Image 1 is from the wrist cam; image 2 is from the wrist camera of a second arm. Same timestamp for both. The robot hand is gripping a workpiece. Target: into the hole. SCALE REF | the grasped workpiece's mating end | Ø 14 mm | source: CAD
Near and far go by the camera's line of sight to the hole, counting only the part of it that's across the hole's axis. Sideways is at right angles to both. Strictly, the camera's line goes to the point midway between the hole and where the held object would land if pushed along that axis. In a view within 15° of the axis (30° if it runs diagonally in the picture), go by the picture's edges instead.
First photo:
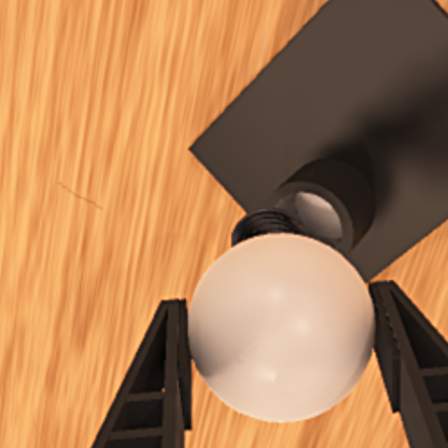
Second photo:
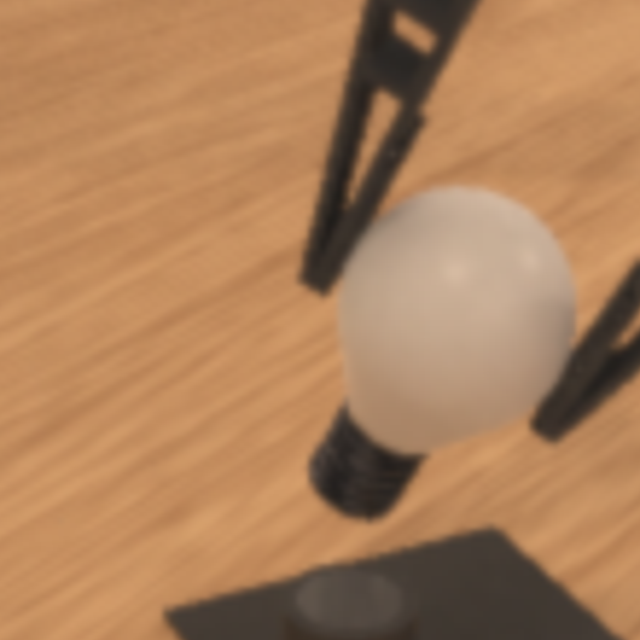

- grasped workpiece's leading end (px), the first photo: (267, 239)
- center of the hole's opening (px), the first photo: (305, 228)
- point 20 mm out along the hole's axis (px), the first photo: (267, 268)
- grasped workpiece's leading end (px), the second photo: (349, 487)
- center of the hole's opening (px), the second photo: (350, 599)
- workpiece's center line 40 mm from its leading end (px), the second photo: (489, 262)
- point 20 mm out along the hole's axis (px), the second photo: (353, 475)
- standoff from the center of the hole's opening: 15.8 mm
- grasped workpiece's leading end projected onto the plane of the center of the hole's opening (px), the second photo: (347, 583)
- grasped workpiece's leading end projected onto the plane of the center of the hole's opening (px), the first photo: (298, 209)

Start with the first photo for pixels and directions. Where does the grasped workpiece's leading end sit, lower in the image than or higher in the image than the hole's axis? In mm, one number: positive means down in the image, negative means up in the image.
-3.8

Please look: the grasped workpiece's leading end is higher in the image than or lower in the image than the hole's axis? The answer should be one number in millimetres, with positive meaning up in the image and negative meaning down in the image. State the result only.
3.8

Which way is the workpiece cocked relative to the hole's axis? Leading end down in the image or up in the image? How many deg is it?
up, 22°

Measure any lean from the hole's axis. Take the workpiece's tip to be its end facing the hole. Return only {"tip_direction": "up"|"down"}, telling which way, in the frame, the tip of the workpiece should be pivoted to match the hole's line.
{"tip_direction": "down"}

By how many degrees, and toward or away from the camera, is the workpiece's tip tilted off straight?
16 degrees, away from the camera.

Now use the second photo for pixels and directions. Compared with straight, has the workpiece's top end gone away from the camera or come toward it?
Toward

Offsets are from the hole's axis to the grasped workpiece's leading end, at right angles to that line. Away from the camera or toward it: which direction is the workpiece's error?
Away from the camera.
